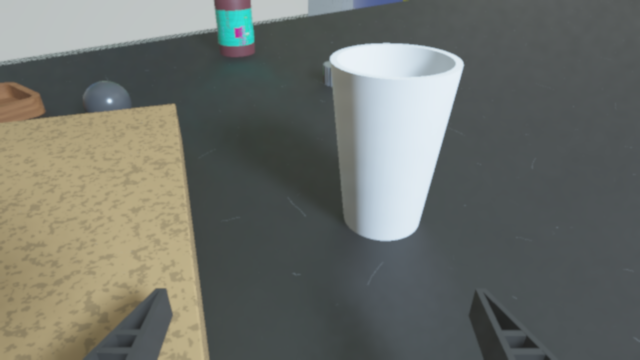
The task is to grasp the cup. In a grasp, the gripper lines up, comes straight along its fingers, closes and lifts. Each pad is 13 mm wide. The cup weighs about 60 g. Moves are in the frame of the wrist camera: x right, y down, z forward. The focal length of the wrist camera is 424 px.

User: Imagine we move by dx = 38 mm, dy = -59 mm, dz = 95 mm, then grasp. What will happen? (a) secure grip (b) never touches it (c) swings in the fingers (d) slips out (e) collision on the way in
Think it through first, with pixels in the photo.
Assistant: Open fingertips: (295, 149) and (479, 149)
Their height above the table: 51 mm
Way in: clear.
The fingers overlap it by 24 mm from their tips.
Width at the pads: 57 mm
Once gripped, the pads press on it about 15° from head-on.
Weight: about 60 g
Center of mass: (387, 148)
The pads can hold that.
Answer: a
